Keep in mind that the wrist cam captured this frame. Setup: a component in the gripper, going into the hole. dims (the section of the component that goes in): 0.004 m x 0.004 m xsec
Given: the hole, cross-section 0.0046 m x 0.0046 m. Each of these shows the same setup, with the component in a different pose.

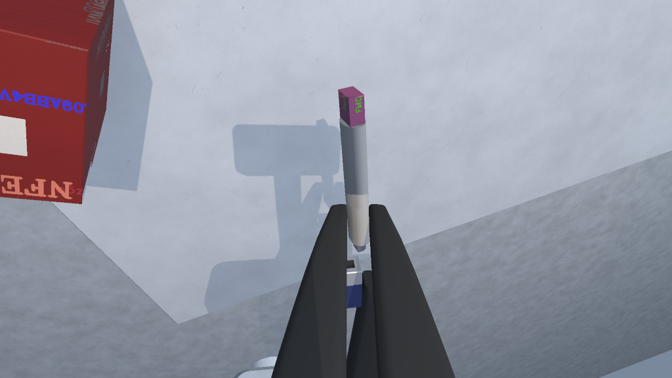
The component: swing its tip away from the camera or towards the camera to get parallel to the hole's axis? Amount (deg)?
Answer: 0.3° towards

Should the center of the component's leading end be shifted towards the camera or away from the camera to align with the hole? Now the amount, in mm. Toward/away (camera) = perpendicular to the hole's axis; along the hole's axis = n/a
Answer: 1.1 mm towards

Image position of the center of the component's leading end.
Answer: [359, 249]

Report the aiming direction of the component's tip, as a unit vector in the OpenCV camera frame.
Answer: [0.08, 0.81, 0.58]

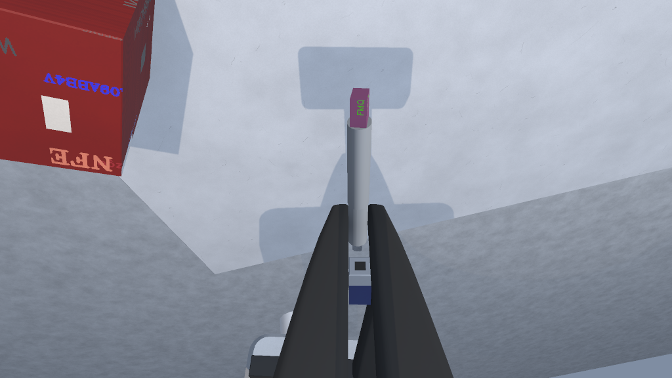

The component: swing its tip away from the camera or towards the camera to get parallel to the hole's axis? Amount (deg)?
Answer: 5.1° away

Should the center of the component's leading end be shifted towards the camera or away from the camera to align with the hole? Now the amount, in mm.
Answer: 0.6 mm towards

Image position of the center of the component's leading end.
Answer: [357, 249]

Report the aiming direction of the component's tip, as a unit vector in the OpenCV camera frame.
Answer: [0.02, 0.80, 0.60]

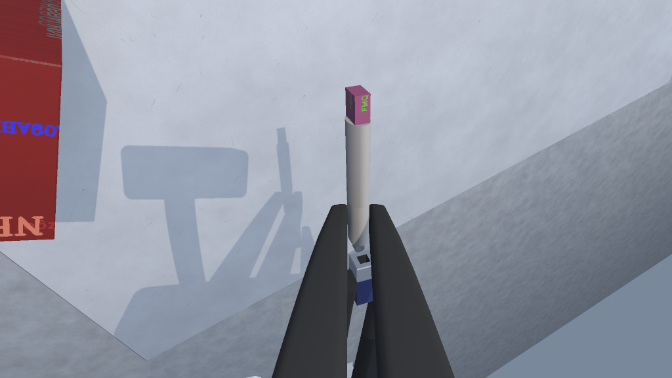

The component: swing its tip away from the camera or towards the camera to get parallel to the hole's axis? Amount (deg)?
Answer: 0.0°

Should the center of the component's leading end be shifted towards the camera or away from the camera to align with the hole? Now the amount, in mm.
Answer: 1.4 mm away

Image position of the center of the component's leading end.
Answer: [358, 250]

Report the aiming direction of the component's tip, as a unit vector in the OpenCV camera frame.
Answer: [0.03, 0.82, 0.57]

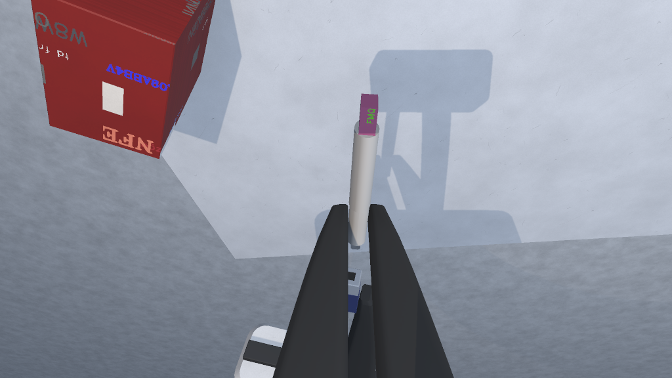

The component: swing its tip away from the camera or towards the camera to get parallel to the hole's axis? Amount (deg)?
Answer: 0.0°

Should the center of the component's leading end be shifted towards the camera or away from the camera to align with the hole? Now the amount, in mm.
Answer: 4.2 mm away

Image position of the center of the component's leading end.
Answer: [355, 247]

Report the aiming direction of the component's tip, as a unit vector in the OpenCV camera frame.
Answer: [-0.03, 0.75, 0.66]

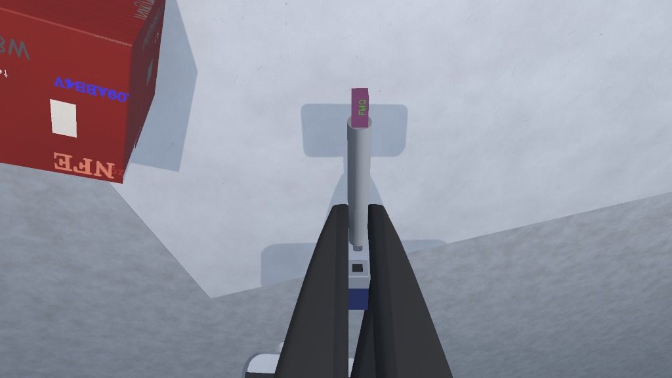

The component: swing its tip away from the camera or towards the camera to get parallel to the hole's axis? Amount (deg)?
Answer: 0.0°

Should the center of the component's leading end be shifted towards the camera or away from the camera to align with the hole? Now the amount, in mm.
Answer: 0.0 mm

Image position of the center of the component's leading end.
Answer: [357, 249]

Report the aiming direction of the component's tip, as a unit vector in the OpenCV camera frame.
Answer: [0.02, 0.80, 0.60]

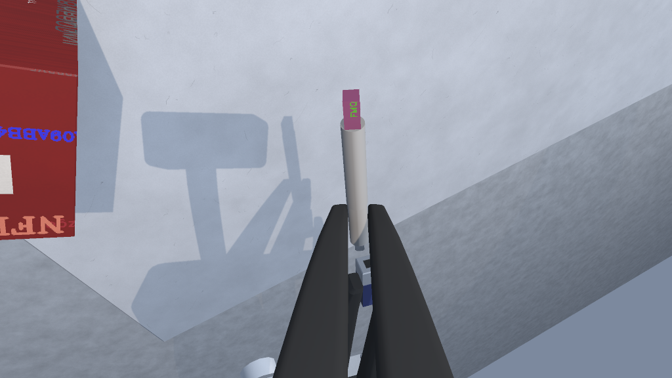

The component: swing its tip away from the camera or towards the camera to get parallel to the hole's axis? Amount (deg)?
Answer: 0.7° towards

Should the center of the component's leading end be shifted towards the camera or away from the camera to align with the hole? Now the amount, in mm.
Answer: 1.7 mm away

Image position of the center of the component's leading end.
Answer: [359, 248]

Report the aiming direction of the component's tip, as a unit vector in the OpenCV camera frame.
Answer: [0.08, 0.79, 0.61]

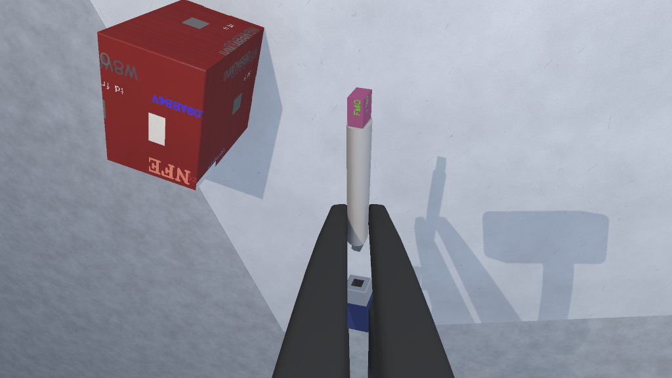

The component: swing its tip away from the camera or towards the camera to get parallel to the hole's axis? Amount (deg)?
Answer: 10.6° towards

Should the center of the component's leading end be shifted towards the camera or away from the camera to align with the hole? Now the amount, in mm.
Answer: 2.6 mm towards

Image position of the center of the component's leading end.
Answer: [357, 249]

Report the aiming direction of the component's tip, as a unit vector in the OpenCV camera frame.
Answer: [0.02, 0.80, 0.60]
